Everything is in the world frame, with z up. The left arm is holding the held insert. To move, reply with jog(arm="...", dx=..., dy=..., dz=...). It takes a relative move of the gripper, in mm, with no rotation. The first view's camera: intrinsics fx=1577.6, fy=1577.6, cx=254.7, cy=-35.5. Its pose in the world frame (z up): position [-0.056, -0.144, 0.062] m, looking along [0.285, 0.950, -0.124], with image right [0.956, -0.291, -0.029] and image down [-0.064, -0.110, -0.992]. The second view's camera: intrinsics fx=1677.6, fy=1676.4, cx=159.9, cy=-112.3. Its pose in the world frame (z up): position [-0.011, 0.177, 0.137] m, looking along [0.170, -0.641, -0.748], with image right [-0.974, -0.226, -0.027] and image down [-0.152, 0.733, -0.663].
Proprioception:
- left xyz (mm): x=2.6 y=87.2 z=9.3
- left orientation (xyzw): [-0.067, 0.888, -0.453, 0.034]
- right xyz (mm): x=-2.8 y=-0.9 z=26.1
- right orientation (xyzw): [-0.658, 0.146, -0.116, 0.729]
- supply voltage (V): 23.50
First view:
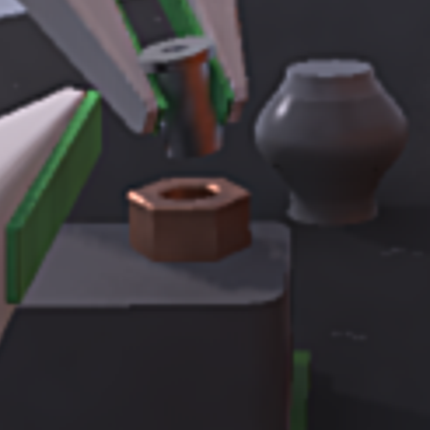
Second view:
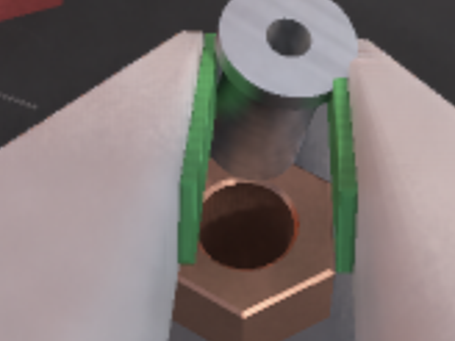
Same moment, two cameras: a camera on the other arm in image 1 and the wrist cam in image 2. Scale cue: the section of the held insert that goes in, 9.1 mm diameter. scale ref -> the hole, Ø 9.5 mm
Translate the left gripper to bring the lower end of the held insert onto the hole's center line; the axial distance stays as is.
jog(arm="left", dx=-0.4, dy=4.3, dz=0.0)

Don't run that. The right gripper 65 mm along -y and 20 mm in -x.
jog(arm="right", dx=-20.0, dy=-65.0, dz=0.0)
